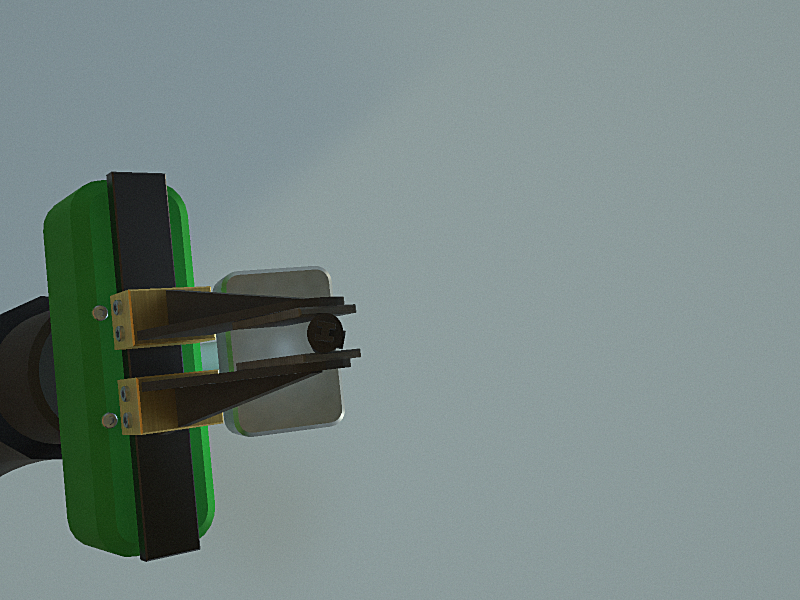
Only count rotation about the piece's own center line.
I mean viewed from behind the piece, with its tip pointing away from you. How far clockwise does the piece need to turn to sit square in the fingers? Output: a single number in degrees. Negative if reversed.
15.8
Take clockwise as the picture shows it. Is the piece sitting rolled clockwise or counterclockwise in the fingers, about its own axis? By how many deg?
15.8° clockwise
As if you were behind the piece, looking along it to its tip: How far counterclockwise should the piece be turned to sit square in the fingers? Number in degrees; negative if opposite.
-15.8
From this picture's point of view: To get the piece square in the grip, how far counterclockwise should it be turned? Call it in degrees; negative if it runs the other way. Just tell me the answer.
15.8
